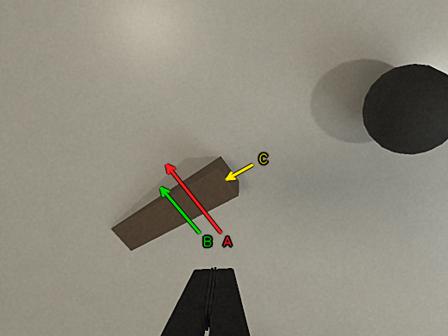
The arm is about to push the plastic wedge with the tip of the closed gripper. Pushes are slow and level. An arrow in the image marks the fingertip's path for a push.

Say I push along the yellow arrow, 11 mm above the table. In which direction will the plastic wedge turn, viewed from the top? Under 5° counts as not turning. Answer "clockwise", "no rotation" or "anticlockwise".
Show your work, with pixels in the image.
The push goes from [252, 165] to [227, 179].
In the image, it goes mostly left.
The center of mass is at [187, 200].
The push's line passes through the center of mass.
Pushing left, through the center of mass, slides it with almost no turn.
Answer: no rotation
